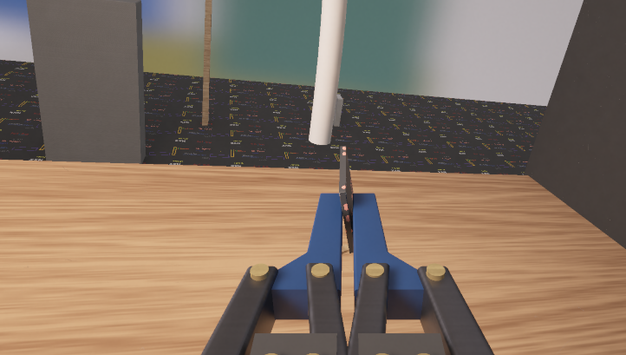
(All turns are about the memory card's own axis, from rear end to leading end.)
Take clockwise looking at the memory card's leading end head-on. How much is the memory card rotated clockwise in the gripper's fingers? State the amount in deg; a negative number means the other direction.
8

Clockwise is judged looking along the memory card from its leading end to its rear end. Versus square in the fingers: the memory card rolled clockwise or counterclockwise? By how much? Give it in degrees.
8° clockwise

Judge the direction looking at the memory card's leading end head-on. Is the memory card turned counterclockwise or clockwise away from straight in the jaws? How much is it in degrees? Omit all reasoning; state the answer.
8° clockwise

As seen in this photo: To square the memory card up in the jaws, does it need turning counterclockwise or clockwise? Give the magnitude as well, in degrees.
8° clockwise
